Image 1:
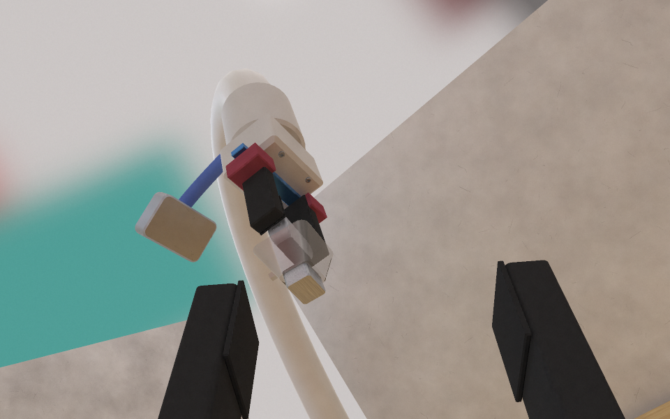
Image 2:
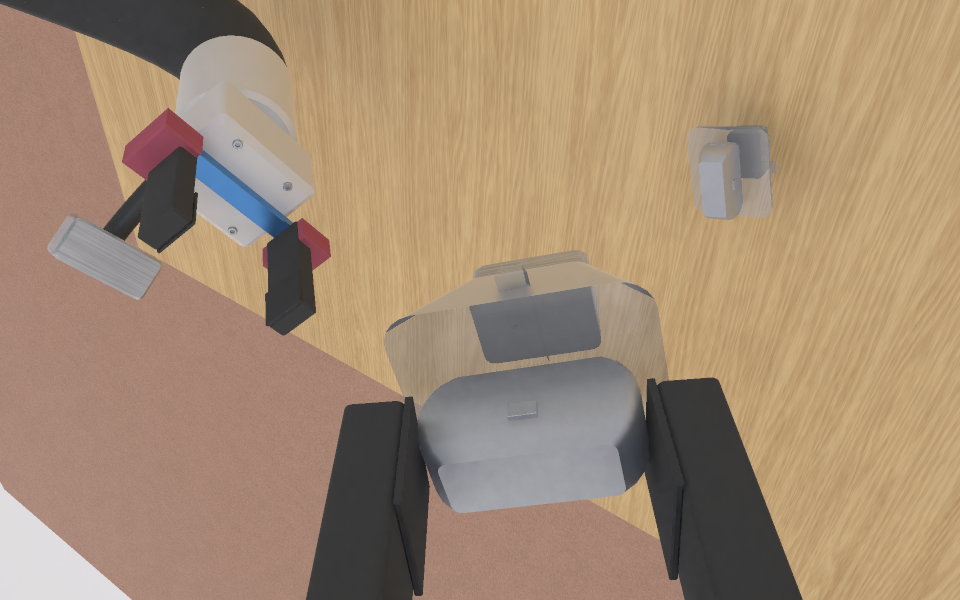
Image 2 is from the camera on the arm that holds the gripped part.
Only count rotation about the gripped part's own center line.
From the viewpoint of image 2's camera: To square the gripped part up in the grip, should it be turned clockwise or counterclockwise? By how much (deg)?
8° clockwise
